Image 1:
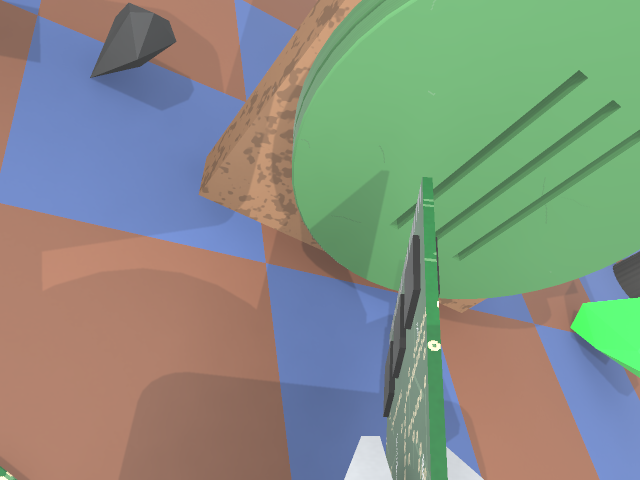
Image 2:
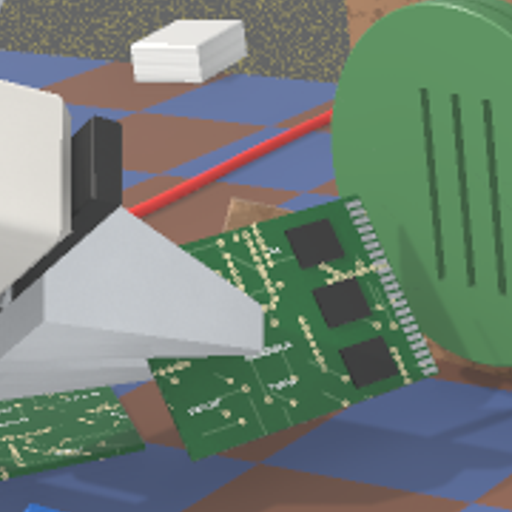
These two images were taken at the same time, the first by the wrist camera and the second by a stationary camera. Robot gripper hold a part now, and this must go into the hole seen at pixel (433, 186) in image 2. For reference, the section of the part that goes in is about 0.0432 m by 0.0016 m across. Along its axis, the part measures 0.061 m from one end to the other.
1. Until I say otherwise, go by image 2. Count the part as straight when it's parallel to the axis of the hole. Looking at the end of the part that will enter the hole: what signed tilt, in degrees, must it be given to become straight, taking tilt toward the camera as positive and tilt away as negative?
-7.8°
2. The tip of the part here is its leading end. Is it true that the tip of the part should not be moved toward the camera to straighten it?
Yes
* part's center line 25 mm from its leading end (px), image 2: (300, 315)
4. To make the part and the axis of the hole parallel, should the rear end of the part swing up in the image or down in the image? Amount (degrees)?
3.4° down
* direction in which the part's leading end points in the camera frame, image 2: [0.71, -0.28, 0.64]
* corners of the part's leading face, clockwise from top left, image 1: (422, 177), (432, 178), (397, 333), (389, 332)
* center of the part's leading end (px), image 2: (397, 284)
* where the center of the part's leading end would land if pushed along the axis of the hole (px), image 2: (438, 267)
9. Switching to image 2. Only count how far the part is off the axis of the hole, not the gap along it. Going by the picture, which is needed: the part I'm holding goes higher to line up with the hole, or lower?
higher
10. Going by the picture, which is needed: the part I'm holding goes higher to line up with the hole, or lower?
higher
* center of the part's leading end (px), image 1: (407, 267)
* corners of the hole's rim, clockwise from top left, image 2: (419, 87), (427, 89), (446, 281), (438, 279)
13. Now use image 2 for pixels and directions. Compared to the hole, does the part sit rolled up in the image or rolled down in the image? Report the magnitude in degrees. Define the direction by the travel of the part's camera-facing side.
34.4° up
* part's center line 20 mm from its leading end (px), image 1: (407, 359)
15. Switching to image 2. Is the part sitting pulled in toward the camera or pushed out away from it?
Pushed out away from the camera, 8 mm.
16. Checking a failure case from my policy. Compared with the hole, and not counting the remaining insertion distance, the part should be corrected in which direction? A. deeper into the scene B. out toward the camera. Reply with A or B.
B
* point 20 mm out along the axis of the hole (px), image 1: (499, 247)
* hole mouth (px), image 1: (474, 161)
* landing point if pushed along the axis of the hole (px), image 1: (400, 218)
